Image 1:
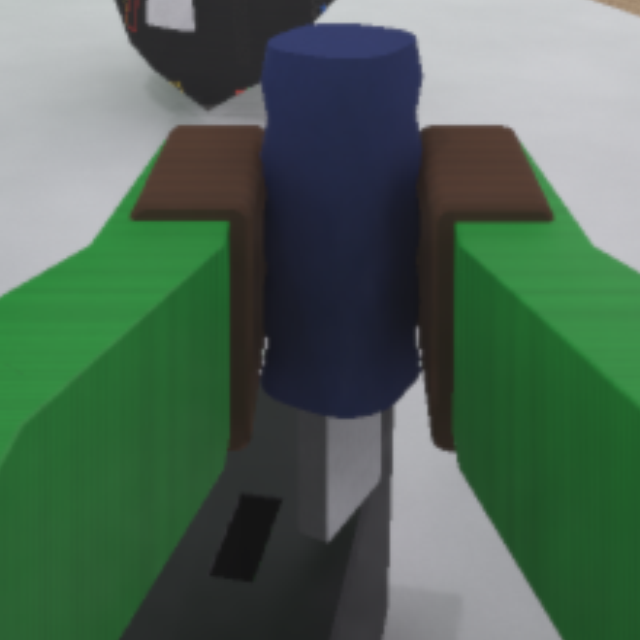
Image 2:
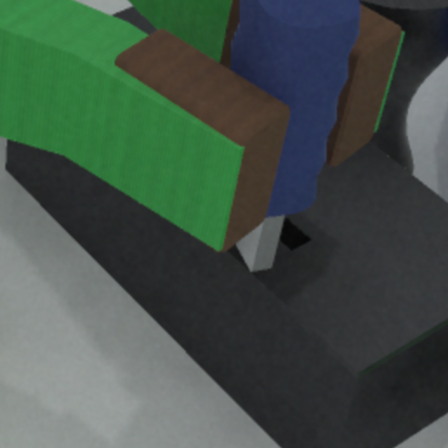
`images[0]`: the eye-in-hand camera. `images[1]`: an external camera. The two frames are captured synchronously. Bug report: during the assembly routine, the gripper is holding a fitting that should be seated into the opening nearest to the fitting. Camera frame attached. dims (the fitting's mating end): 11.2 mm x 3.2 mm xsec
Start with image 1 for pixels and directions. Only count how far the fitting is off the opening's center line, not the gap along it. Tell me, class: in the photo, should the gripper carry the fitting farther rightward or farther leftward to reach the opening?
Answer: It should carry it farther leftward.

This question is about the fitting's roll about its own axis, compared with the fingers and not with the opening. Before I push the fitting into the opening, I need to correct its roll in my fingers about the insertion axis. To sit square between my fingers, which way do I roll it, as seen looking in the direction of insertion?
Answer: Counterclockwise

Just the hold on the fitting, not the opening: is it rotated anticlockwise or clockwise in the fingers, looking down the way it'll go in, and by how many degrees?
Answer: Clockwise, 28.6°

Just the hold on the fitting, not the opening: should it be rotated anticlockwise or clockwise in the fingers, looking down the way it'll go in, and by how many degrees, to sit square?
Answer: Anticlockwise, 28.6°

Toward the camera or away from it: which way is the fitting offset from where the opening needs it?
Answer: Away

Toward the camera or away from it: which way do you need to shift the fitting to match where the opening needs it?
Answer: Toward

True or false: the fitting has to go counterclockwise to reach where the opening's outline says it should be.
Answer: True.
